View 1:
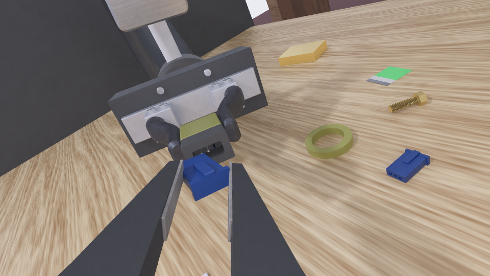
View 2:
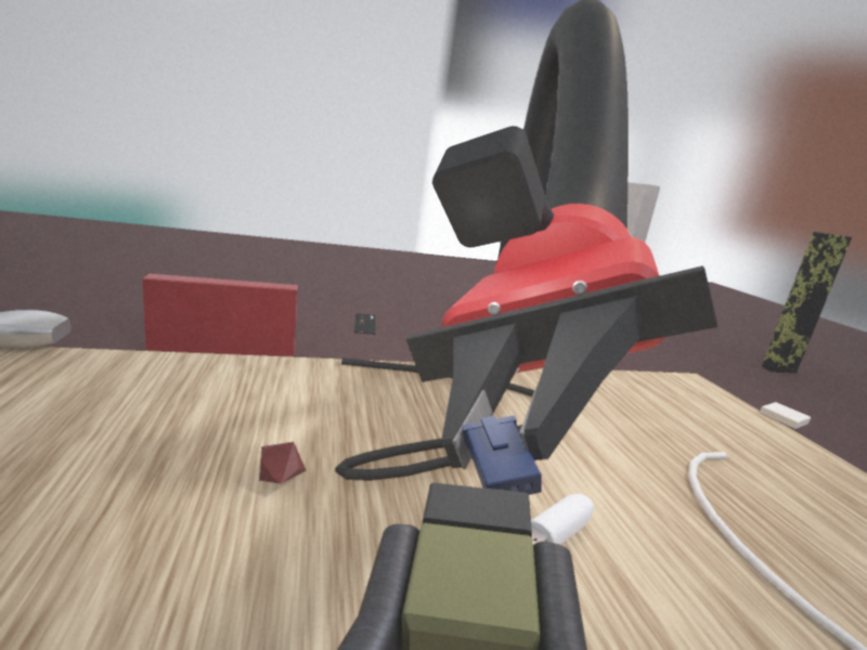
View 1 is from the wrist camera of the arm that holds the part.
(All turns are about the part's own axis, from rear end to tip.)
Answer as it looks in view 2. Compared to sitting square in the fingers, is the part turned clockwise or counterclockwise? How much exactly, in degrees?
17.7° clockwise
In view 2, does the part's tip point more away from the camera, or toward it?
Toward
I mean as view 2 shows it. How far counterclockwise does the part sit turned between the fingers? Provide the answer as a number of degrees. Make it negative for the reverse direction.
-17.7
